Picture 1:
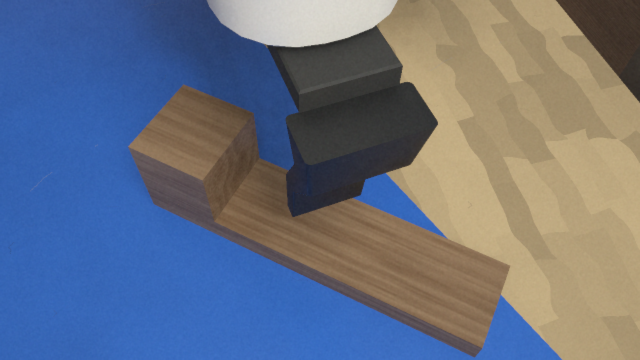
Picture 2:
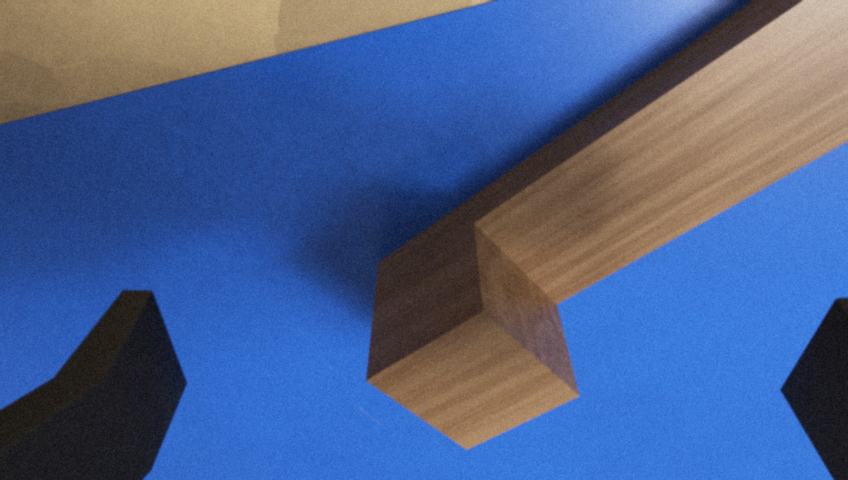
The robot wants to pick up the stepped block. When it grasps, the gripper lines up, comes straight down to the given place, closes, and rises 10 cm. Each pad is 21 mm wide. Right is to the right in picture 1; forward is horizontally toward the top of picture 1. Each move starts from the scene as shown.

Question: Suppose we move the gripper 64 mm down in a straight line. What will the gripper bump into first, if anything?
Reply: The stepped block

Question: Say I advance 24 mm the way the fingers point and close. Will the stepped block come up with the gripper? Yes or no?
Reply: No

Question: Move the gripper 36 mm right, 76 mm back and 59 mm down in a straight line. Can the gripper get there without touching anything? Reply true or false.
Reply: false
